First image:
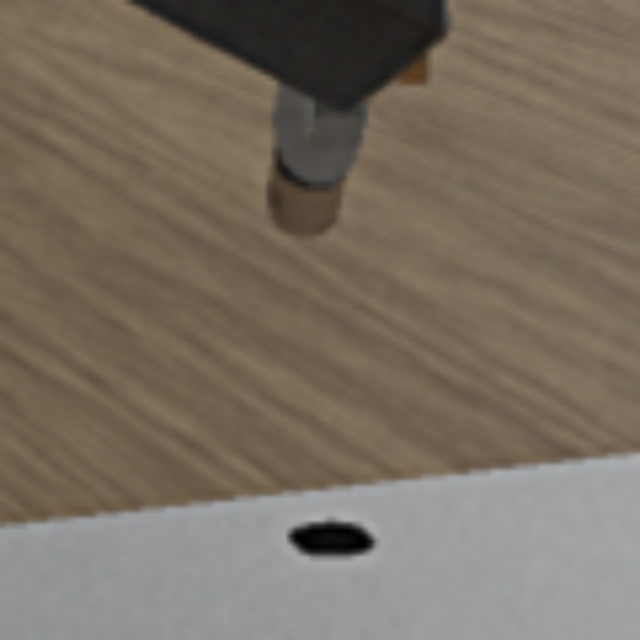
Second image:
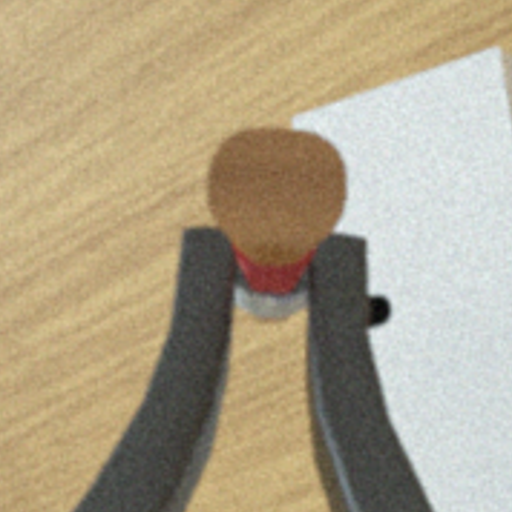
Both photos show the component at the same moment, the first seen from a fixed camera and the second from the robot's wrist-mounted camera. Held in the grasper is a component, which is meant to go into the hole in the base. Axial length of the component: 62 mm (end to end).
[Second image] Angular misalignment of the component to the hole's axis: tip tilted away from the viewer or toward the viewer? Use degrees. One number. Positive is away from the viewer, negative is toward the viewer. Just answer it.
+33
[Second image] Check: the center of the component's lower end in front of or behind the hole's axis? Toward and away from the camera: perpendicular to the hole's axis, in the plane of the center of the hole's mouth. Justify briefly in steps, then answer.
The second image: tip at [270, 308], hole at [372, 311]
The first image: tip at [302, 202], hole at [331, 539]
Let g be the gap along the axis, d the offset away from the second image's camera, and s the offset downward in the second image
s ≈ 2.2 mm
In the second image it looks 14.1 mm out along the axis: 0.5 g + 0.86 d - 0.01 s = 14.1
In the first image it looks 21.5 mm out along the axis: 0.94 g + 0.34 d + 0.04 s = 21.5
Solving: g = 21.3 mm, d = 4.0 mm
Answer: Behind
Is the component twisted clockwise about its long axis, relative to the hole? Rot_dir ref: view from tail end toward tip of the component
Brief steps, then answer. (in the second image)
Across its tip, its midline runs from [248, 306] to [292, 309]
Matched to the hole, that would run from [248, 310] to [292, 305]
So it's rolled about 10° clockwise
Answer: Yes
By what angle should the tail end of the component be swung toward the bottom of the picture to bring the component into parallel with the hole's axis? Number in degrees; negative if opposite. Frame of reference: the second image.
+11
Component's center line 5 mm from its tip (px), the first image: [312, 150]
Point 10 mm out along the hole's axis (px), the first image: [330, 390]
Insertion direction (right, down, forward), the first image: [-0.02, 0.98, 0.18]
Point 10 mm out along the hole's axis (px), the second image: [338, 305]
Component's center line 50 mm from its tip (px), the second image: [275, 217]
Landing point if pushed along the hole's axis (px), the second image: [348, 321]
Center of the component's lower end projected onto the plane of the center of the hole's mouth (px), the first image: [304, 519]
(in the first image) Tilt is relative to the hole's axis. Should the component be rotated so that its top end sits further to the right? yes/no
no
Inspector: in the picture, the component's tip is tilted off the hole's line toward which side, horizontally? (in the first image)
Left
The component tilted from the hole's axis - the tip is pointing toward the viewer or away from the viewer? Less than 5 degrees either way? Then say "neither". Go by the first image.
Away
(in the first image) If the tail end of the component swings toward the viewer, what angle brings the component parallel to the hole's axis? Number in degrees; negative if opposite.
-34
